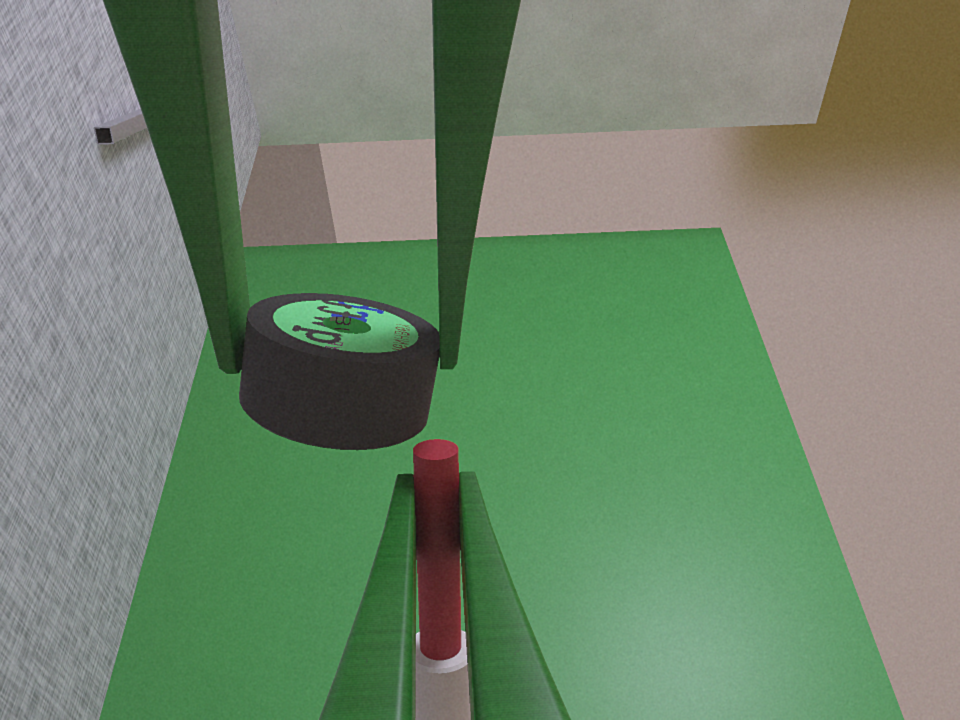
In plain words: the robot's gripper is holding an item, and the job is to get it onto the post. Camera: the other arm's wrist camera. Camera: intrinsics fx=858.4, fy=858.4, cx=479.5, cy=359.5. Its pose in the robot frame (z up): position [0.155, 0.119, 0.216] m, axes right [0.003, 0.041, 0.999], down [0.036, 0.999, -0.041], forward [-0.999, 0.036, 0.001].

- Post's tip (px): (435, 449)
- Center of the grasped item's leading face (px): (335, 407)
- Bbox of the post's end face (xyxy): [412, 439, 458, 459]
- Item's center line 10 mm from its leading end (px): (342, 357)
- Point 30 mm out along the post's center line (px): (431, 281)
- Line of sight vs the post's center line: 63 degrees
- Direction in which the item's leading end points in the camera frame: [-0.19, 0.92, 0.34]
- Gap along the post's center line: 3 mm
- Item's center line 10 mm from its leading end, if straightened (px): (331, 356)
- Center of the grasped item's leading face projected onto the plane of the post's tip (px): (336, 424)
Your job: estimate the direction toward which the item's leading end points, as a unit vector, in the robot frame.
[-0.31, 0.92, -0.22]
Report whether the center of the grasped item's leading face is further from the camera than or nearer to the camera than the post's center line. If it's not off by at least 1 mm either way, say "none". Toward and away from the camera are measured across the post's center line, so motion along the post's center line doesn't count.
Further
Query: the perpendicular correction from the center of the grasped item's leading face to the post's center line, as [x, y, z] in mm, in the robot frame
[9.9, 4.1, 18.7]
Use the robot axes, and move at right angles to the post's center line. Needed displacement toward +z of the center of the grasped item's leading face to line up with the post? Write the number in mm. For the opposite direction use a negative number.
19
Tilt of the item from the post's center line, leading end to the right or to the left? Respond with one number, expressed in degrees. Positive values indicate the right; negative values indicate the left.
-11
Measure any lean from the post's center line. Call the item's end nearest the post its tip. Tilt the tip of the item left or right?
Right
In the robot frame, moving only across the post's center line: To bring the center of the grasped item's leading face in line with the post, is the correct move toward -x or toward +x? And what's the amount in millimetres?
10 mm +x
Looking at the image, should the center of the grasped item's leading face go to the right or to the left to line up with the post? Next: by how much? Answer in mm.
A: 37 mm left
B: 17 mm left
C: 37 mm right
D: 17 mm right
D
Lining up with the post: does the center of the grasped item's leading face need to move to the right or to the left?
Right
